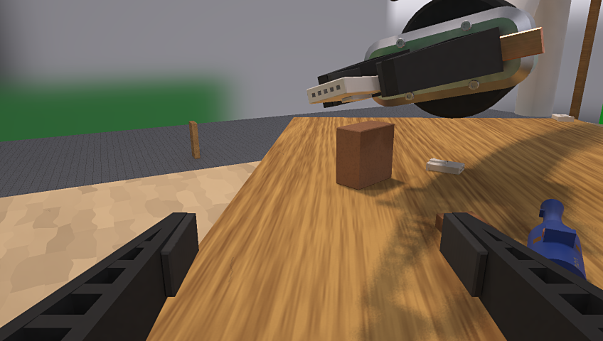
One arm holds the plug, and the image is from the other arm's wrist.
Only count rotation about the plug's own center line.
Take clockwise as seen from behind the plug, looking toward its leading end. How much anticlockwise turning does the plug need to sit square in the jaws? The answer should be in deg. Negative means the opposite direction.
4
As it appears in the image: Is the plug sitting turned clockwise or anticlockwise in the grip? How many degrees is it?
anticlockwise, 4°
